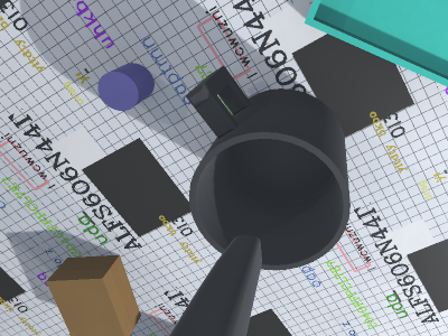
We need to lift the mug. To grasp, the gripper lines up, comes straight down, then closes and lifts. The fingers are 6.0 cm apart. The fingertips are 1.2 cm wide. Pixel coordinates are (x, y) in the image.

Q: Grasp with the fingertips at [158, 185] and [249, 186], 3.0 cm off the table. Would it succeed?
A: Yes
